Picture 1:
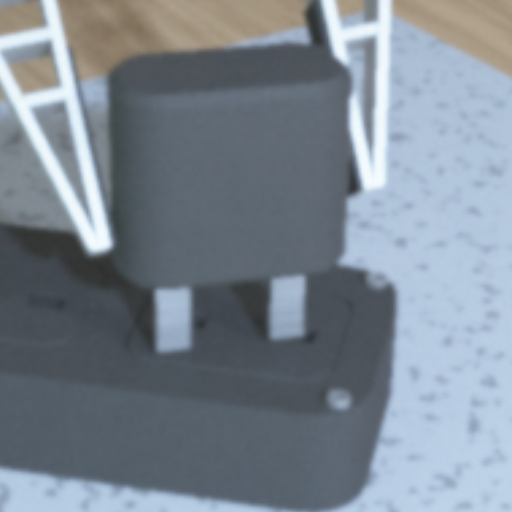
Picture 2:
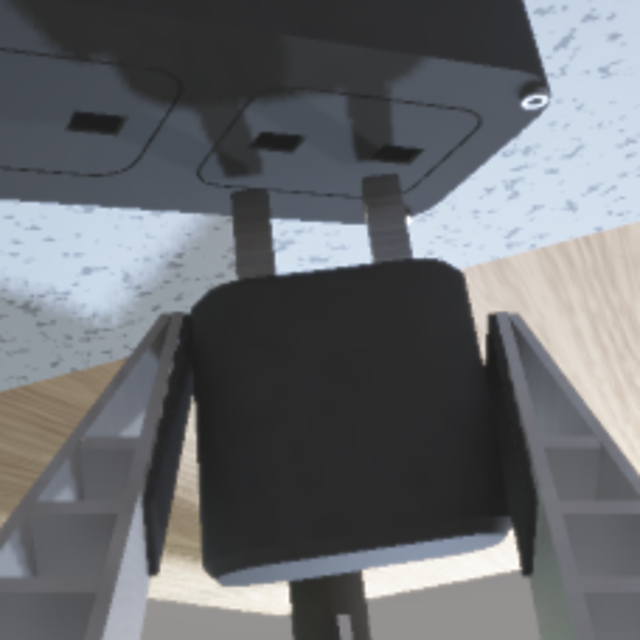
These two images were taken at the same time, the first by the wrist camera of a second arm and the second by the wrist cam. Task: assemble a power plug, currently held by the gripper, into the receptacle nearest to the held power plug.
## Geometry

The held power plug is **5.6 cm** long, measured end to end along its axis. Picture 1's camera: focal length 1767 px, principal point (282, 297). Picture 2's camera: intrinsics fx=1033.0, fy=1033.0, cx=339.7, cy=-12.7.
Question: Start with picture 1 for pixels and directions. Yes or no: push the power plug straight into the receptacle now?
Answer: No. Roll the power plug 25 degrees clockwise, as seen from its rear end. Shift the power plug 2.4 mm right and 9.0 mm away from the camera. Then guide it straight in.
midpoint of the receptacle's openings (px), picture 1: (240, 325)
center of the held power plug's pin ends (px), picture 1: (228, 340)
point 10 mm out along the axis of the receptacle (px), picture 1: (241, 281)
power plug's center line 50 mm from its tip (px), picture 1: (229, 101)
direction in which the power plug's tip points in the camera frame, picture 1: [-0.02, 0.86, 0.51]
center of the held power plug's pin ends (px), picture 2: (314, 186)
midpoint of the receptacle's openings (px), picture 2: (338, 148)
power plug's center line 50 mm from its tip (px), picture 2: (356, 510)
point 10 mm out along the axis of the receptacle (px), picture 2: (347, 205)
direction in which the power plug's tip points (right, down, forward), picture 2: [-0.13, -0.80, 0.58]
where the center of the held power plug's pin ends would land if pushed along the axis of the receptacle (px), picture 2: (313, 174)
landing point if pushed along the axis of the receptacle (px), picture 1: (228, 350)
